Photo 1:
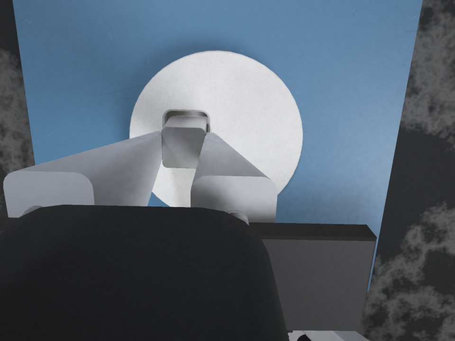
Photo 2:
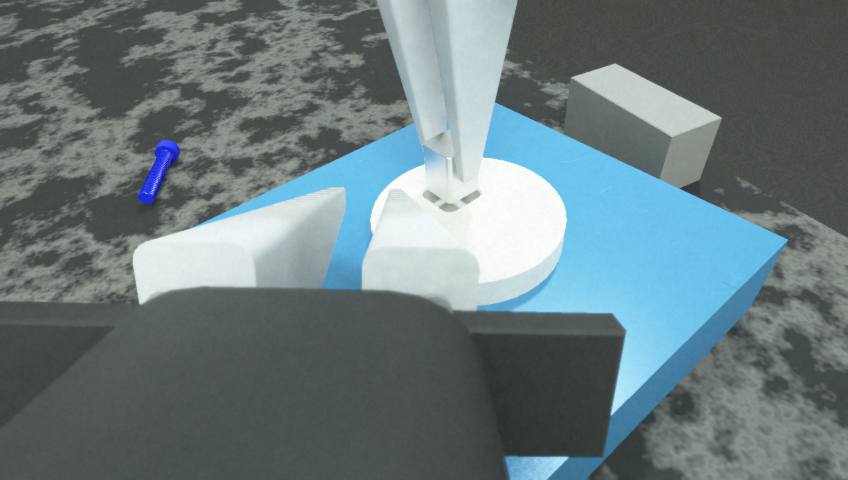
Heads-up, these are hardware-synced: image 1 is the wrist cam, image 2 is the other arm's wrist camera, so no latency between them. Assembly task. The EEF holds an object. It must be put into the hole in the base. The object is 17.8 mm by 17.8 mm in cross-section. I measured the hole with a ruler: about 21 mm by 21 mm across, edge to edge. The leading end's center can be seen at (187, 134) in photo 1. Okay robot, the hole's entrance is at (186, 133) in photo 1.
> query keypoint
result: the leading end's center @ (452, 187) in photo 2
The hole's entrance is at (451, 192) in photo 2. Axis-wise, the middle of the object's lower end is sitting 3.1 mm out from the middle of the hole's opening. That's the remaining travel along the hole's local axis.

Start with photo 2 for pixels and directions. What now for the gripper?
It's lined up and straight, so guide it straight in.
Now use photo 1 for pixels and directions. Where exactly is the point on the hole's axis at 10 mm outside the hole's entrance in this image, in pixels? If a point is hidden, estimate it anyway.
(184, 138)
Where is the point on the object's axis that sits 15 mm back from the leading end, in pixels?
(185, 142)
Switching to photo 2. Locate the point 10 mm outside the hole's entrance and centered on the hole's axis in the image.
(450, 174)
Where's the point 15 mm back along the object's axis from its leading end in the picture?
(451, 160)
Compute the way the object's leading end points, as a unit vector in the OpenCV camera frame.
[0.07, 0.73, 0.68]
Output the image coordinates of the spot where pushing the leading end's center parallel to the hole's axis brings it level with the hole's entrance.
(452, 193)
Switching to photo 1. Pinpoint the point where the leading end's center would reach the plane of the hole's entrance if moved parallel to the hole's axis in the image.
(188, 133)
